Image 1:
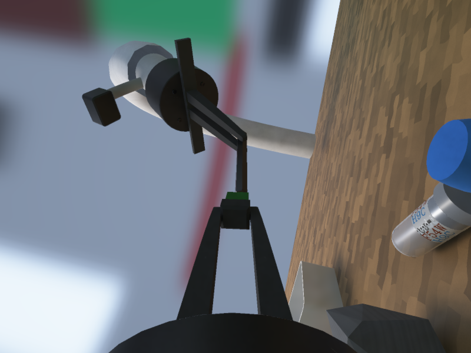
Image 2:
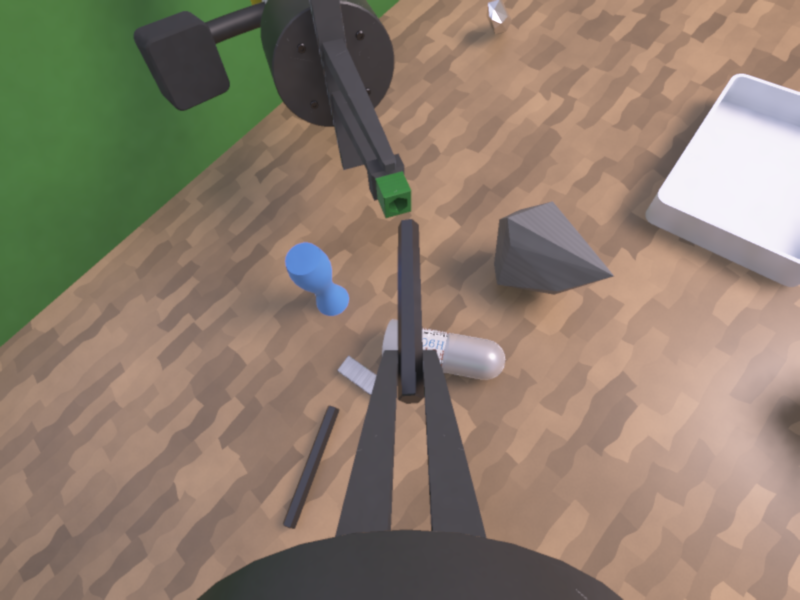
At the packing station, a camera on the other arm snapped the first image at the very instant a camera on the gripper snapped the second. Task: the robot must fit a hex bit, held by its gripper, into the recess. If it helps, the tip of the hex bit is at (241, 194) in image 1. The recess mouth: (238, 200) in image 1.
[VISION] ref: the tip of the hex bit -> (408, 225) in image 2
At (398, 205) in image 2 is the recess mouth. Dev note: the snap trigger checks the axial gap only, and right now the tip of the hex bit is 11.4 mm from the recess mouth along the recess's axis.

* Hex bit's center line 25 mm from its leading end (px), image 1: (241, 171)
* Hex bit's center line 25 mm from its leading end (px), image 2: (409, 270)
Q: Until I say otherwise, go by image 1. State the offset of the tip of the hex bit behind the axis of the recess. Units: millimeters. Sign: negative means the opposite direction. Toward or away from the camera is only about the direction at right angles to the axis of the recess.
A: +1
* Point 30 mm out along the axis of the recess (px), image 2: (421, 256)
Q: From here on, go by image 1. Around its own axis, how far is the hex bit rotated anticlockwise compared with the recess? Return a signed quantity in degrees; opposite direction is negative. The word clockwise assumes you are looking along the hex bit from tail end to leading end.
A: -21
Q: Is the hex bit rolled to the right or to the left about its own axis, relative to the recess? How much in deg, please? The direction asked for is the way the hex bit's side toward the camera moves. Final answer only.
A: Left, 21°
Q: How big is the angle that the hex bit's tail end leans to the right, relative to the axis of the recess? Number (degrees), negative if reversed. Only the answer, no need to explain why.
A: -6
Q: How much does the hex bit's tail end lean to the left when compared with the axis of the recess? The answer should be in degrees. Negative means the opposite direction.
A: +6
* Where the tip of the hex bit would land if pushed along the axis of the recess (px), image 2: (400, 206)
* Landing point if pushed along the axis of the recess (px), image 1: (239, 201)
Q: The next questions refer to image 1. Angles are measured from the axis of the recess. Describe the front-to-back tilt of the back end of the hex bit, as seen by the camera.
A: Leaning toward the camera
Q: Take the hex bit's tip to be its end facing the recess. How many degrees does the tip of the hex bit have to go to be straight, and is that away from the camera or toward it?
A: 18°, toward the camera
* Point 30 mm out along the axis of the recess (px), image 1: (241, 183)
